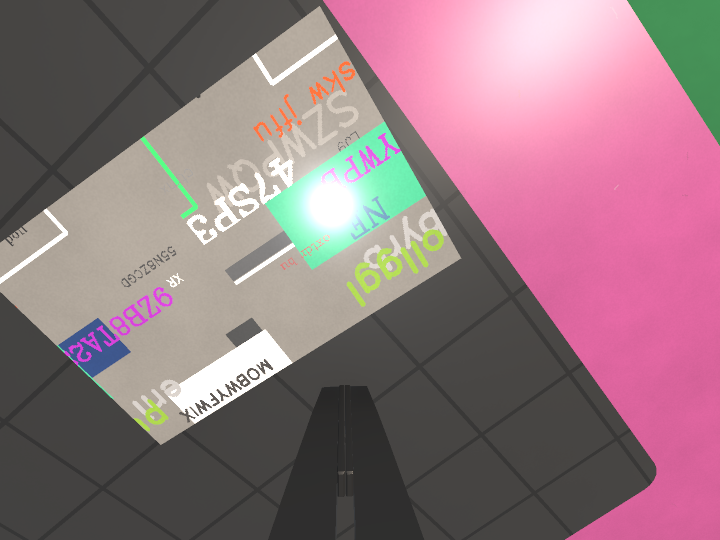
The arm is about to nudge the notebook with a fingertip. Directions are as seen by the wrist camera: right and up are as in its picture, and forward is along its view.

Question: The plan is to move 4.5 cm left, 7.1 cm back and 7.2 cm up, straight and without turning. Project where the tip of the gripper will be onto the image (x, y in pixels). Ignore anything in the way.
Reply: [40, 136]

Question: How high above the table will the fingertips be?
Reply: 5.4 cm

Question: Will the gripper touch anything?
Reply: No.
